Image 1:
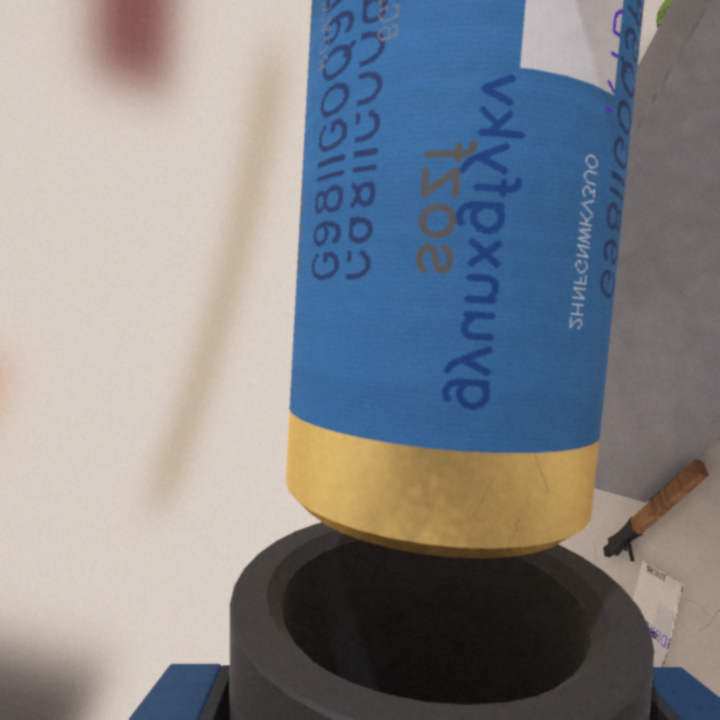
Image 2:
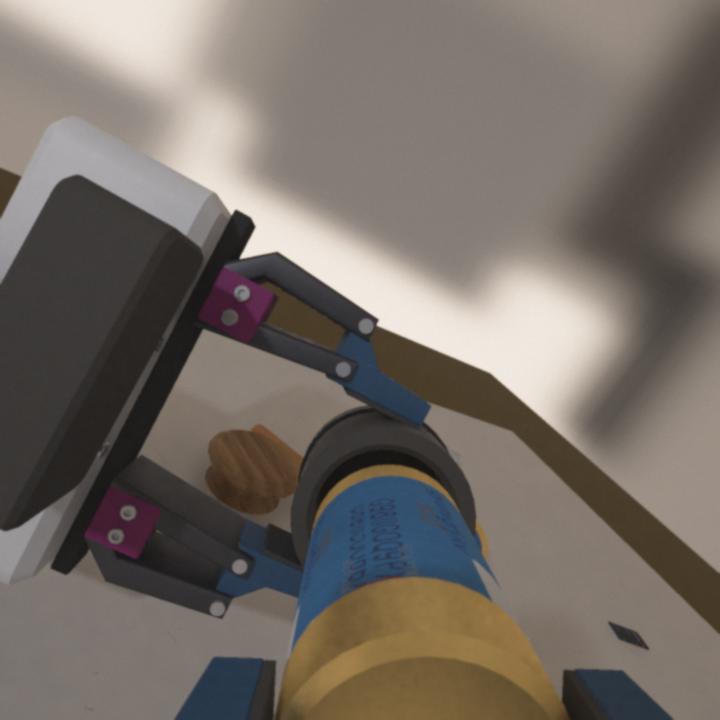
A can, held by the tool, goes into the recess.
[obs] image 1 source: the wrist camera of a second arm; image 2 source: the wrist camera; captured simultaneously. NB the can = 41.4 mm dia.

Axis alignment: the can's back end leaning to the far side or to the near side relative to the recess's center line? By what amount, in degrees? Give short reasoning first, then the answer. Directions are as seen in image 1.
If it were straight, the can would be seen about 70° from end-on
It's seen about 72° from end-on
Its back end leans 72 - 70 = 2° to the far side, so its leading end points to the near side
Answer: 2 degrees to the far side
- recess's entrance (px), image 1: (430, 584)
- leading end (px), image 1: (431, 497)
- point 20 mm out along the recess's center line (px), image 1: (435, 448)
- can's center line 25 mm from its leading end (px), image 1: (445, 321)
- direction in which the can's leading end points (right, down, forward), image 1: [-0.06, 0.99, 0.08]
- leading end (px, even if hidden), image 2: (387, 536)
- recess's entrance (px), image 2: (383, 521)
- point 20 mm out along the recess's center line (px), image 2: (388, 546)
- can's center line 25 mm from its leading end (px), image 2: (394, 580)
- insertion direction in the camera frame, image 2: [-0.02, -0.03, 1.00]
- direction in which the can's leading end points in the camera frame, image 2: [-0.01, -0.08, 1.00]
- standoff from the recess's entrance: 12.7 mm
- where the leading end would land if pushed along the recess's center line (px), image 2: (384, 520)
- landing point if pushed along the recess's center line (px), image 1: (428, 583)
